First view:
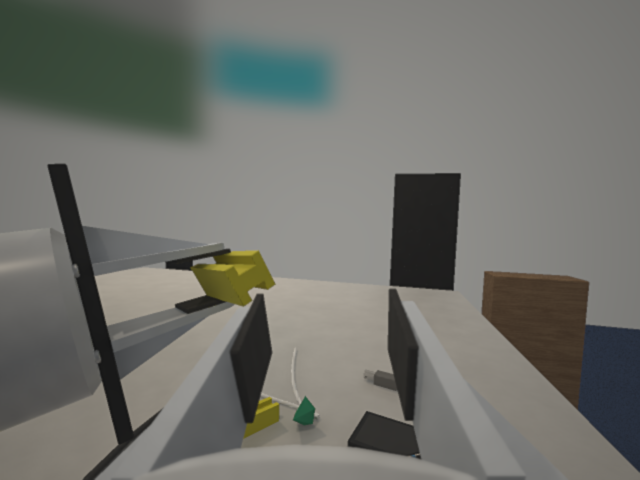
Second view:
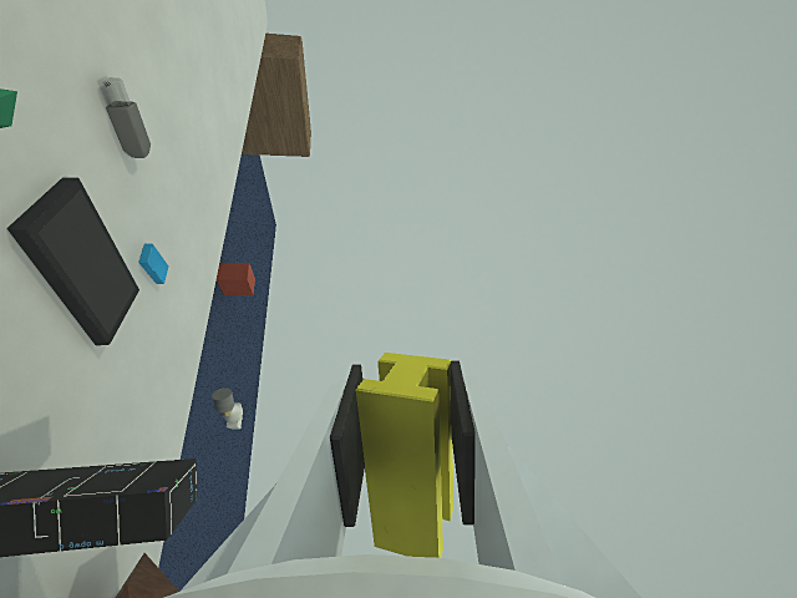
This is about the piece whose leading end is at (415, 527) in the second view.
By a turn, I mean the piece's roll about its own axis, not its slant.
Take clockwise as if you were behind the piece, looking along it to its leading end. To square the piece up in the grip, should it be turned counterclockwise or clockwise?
counterclockwise
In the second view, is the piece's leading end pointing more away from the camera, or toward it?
away
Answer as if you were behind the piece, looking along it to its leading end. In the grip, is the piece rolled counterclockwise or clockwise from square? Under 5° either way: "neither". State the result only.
clockwise
